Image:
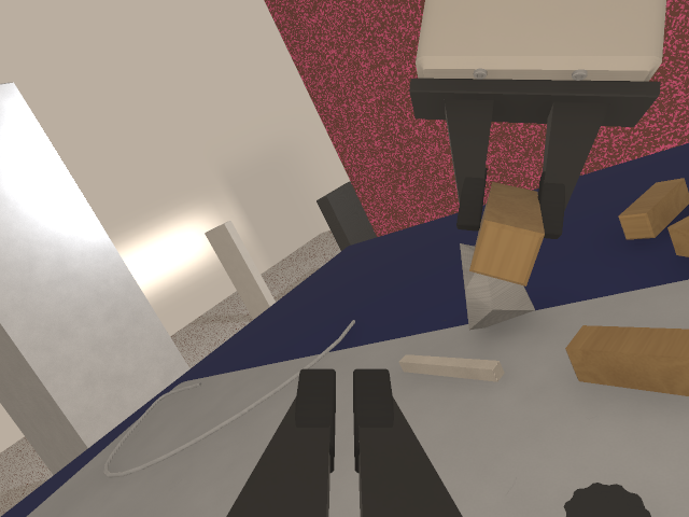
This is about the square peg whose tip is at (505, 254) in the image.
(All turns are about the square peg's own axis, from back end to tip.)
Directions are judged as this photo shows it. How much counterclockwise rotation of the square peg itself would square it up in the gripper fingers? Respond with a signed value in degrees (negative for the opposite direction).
8
